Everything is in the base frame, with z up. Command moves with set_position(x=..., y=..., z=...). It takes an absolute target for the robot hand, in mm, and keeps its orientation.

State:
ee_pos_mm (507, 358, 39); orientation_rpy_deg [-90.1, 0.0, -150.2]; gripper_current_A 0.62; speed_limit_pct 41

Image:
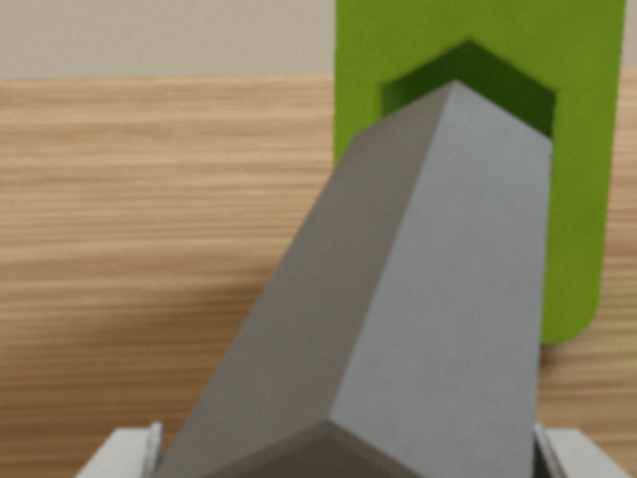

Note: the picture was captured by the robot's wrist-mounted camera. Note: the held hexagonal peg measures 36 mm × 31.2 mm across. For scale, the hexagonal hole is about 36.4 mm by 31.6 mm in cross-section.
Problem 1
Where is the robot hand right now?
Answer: (507, 358, 39)
